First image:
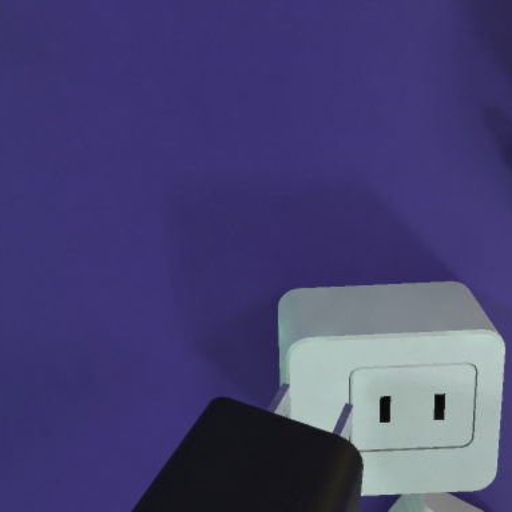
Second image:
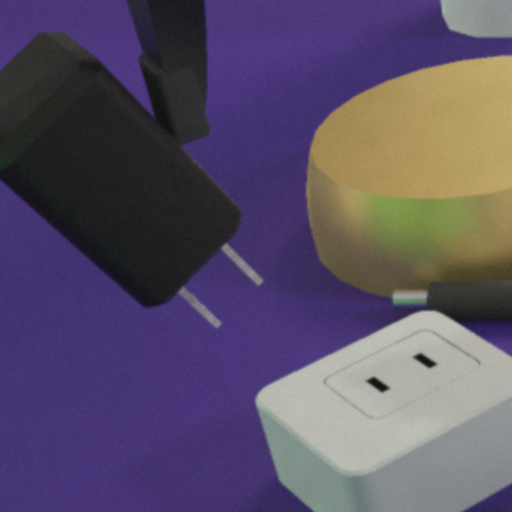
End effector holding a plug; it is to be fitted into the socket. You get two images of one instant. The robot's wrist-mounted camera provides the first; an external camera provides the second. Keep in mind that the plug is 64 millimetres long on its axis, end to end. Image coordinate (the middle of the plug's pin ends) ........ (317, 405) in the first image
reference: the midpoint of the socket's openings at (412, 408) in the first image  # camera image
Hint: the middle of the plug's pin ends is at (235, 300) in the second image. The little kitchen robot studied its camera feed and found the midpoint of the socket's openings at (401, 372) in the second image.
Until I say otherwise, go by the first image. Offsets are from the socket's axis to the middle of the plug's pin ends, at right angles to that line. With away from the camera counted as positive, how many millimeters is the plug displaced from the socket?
-25.8 mm

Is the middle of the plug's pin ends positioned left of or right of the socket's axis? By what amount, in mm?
19.1 mm left

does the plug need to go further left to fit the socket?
no

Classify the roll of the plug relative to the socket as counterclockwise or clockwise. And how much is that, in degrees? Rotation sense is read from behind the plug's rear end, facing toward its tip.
4° clockwise

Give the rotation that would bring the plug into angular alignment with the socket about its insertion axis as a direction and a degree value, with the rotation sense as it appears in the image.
anticlockwise 4 deg

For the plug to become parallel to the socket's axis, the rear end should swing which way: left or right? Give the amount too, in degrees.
25° right

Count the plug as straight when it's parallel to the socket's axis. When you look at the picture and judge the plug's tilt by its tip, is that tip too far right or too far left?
The tip is too far right.
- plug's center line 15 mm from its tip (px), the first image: (290, 458)
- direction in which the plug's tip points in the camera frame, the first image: [0.44, -0.27, 0.86]
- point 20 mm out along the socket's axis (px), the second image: (384, 294)
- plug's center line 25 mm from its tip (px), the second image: (158, 225)
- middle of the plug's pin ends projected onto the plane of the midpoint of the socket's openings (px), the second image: (261, 386)
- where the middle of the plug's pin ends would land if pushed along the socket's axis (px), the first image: (303, 338)
